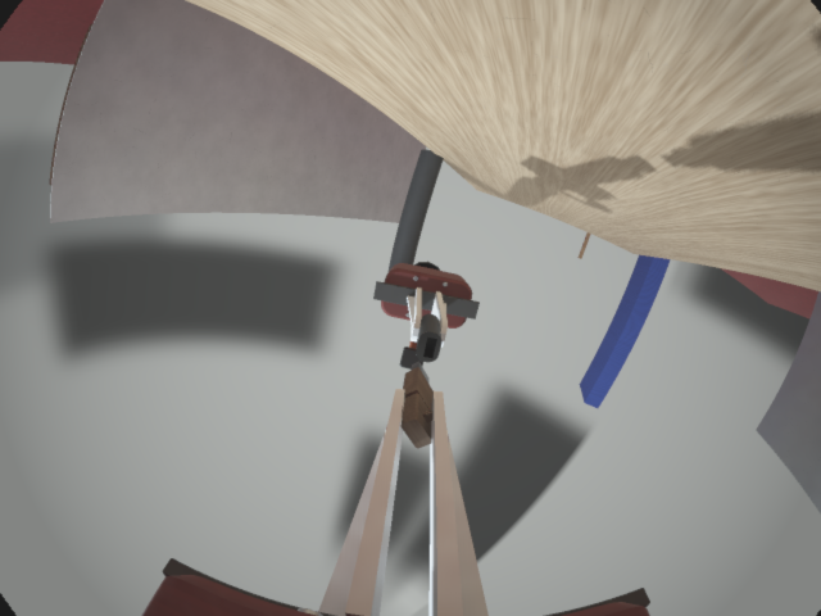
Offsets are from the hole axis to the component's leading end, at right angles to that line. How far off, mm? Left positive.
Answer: 6.2 mm
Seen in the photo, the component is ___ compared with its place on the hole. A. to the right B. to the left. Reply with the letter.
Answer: B
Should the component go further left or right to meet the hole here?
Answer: right
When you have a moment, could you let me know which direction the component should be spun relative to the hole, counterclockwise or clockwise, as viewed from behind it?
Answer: Clockwise
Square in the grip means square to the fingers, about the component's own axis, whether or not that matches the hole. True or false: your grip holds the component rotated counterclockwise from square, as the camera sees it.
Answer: True
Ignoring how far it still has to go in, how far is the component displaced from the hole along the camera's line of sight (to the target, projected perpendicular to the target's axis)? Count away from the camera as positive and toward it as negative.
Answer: +5.8 mm
